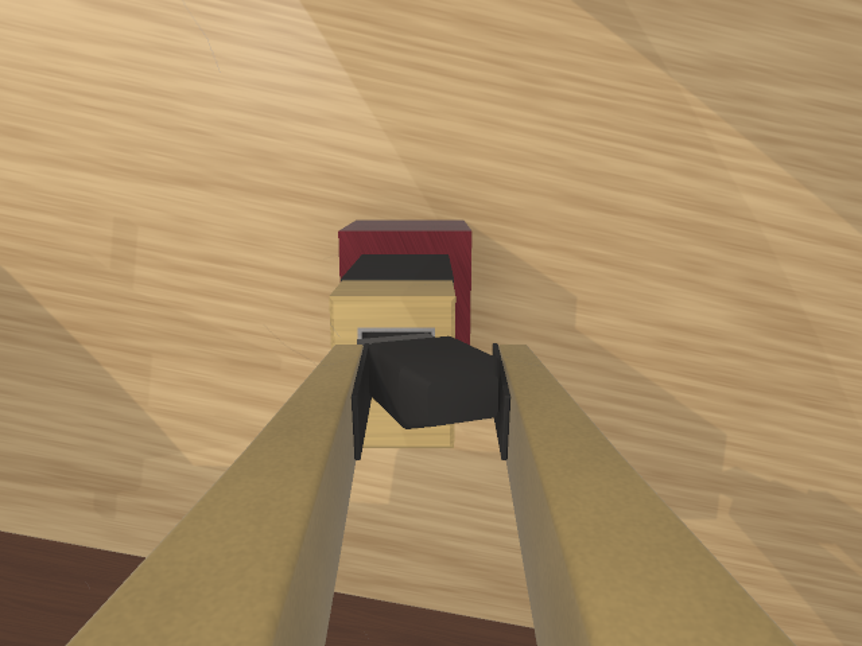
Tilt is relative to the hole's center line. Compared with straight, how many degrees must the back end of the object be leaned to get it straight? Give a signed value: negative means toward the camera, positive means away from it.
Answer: +8.0°
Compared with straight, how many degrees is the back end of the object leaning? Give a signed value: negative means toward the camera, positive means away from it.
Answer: -8.0°
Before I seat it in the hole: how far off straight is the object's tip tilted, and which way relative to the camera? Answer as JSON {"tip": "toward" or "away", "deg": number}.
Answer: {"tip": "away", "deg": 8.0}
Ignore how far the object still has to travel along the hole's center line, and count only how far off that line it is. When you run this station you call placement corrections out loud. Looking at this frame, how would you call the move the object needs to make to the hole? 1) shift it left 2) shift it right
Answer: 2
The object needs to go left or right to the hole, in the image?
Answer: Right
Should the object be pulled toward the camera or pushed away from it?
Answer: pushed
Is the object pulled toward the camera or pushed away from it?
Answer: pulled
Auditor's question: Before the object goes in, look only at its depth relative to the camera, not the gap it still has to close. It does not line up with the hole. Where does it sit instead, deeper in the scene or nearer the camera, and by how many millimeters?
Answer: Nearer the camera, 3 mm
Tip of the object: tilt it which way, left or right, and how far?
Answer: 20.3° to the right
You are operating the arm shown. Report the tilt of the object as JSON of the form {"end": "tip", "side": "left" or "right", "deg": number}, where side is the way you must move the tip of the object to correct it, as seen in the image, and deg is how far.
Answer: {"end": "tip", "side": "right", "deg": 20.3}
